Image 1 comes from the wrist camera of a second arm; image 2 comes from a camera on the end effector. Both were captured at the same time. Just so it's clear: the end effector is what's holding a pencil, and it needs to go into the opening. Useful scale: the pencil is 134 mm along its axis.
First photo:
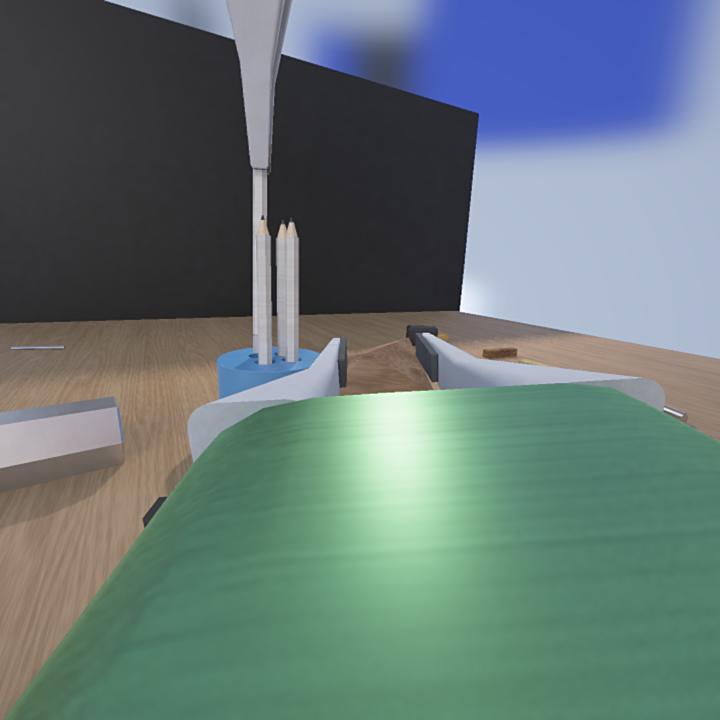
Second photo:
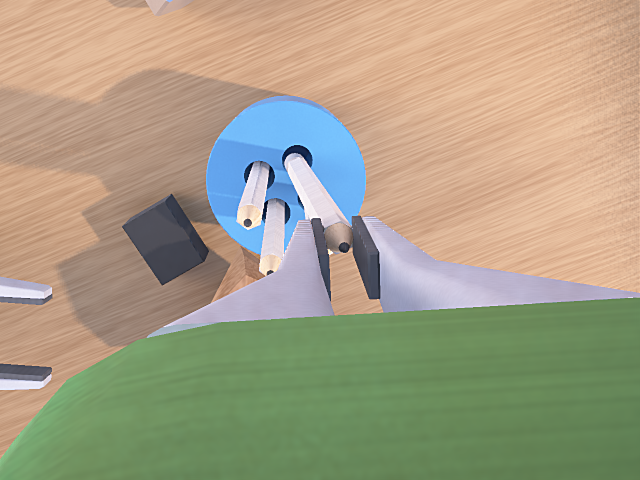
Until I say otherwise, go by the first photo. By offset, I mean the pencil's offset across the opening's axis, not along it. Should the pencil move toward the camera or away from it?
away
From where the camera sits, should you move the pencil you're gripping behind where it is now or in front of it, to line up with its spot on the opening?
Behind
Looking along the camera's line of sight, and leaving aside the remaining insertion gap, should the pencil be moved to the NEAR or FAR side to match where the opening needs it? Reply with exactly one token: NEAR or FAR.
FAR
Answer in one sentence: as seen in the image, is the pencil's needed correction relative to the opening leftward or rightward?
Its needed correction is leftward.
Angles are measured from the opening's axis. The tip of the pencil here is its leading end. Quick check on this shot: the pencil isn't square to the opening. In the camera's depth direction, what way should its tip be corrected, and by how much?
Away from the camera, 4°
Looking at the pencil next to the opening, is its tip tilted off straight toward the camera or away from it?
Its tip is tilted off toward the camera.
